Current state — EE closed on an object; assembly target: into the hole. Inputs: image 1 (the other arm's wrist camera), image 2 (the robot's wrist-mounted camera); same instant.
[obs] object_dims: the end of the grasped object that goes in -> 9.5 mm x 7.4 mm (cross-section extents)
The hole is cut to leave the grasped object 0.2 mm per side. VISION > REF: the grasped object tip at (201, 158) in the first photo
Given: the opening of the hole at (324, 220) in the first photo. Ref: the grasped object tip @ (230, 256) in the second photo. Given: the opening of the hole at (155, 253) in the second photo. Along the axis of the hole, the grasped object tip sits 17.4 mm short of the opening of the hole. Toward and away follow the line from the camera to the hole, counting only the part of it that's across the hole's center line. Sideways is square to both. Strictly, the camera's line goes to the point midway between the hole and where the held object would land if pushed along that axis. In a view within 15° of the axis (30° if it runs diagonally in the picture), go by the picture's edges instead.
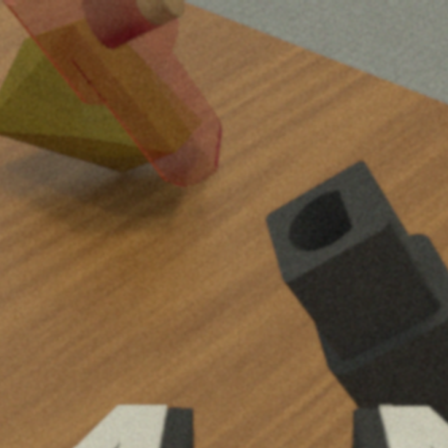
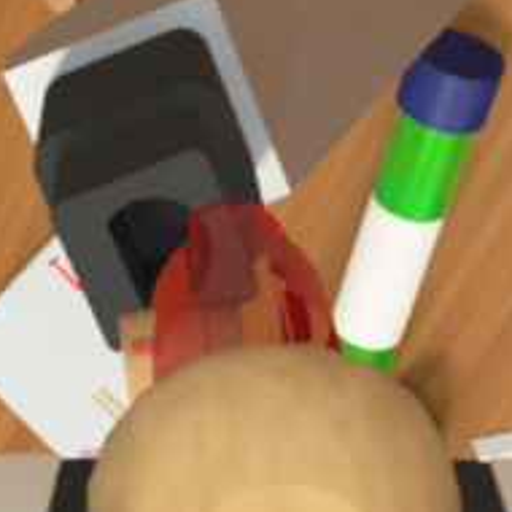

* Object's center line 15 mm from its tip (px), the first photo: (124, 52)
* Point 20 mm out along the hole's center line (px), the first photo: (240, 94)
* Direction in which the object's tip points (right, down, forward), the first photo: [0.49, 0.54, 0.68]
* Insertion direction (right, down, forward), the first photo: [0.49, 0.54, 0.68]
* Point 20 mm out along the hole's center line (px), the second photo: (159, 334)
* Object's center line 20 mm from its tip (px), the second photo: (245, 348)
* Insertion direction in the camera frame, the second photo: [-0.06, -0.45, 0.89]
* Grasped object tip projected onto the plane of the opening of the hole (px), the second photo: (219, 192)
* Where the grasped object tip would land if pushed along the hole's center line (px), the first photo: (278, 262)
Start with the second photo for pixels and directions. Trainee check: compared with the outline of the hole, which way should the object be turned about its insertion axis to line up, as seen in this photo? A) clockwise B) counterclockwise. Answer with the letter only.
B
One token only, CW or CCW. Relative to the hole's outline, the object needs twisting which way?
CCW
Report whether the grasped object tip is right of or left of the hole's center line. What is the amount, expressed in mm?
5.9 mm right
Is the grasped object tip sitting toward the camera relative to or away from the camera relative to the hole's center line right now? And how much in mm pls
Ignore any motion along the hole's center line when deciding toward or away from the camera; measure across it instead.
4.7 mm toward
